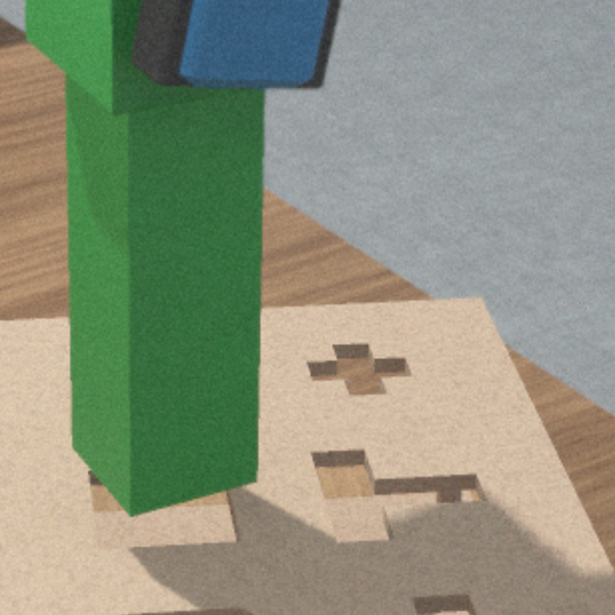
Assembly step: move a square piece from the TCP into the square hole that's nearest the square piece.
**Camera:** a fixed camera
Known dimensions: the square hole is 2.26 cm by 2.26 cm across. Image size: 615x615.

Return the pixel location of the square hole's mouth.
[162, 504]
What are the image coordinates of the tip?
[163, 464]
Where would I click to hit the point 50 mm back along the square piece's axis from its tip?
[163, 181]
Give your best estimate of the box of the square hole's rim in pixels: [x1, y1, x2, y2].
[88, 463, 240, 549]
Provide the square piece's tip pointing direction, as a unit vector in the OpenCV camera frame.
[0.00, 0.93, 0.38]
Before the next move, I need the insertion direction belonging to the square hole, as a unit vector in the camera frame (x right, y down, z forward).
[0.00, 0.93, 0.38]
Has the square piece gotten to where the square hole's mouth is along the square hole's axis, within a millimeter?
no
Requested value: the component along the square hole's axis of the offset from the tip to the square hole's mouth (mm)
8.7 mm
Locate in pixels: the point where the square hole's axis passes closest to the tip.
[162, 458]
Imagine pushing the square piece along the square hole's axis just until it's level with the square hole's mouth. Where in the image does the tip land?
[163, 510]
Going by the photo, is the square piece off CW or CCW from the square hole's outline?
It's off 20.4° CCW.
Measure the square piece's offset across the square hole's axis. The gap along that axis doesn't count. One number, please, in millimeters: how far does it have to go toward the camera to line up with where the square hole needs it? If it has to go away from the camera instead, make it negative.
-1.6 mm
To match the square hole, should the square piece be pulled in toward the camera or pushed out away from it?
Pushed out
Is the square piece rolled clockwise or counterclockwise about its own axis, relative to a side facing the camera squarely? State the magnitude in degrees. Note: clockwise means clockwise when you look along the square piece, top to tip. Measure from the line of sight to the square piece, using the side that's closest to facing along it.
counterclockwise, 26.1 degrees
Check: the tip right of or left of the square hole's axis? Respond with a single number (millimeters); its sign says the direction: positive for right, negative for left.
0.2
